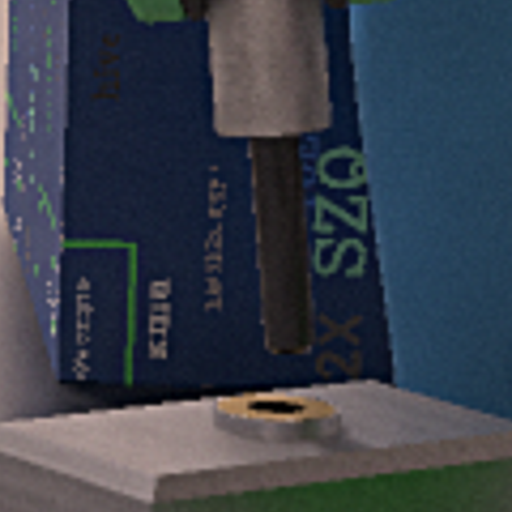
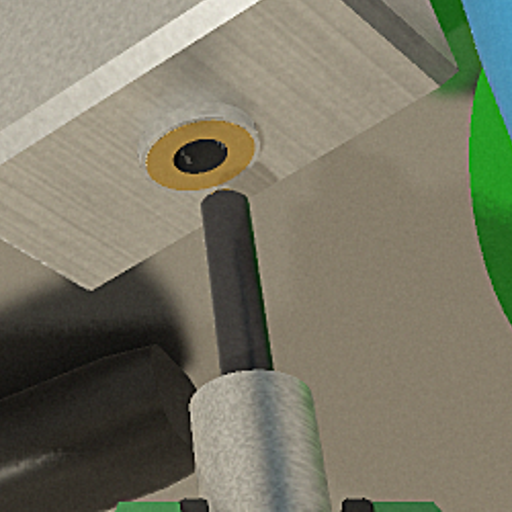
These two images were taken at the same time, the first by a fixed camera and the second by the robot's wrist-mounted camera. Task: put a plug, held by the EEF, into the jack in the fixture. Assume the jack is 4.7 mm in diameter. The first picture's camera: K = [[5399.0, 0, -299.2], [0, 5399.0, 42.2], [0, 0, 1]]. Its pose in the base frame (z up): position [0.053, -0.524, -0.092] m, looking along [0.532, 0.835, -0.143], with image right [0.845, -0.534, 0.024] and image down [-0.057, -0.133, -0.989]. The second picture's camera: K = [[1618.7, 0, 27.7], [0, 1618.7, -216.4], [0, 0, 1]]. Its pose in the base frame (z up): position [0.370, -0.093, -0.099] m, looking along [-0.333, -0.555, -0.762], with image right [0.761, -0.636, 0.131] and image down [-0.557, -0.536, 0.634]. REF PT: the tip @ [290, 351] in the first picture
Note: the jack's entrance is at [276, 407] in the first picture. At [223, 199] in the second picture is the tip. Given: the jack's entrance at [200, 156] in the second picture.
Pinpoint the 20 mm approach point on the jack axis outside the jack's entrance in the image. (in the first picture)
[286, 159]

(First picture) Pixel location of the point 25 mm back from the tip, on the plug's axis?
[267, 40]

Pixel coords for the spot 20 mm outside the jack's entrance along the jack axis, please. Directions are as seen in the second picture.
[257, 373]

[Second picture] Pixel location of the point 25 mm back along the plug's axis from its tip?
[263, 496]

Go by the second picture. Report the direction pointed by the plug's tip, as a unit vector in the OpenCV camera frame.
[-0.02, -0.63, 0.78]

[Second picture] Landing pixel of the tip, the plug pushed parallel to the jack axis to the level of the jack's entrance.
[211, 153]

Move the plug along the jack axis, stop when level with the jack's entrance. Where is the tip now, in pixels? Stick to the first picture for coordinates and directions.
[288, 408]

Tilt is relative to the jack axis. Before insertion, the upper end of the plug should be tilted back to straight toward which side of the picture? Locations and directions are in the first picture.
Right

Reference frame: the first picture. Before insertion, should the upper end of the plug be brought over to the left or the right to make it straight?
right

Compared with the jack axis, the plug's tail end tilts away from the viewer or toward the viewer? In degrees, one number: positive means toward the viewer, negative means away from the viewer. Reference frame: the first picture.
-0.8

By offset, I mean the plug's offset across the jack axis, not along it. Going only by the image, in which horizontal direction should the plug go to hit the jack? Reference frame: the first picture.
Leftward

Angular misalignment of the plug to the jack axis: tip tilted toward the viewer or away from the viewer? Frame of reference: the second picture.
Away
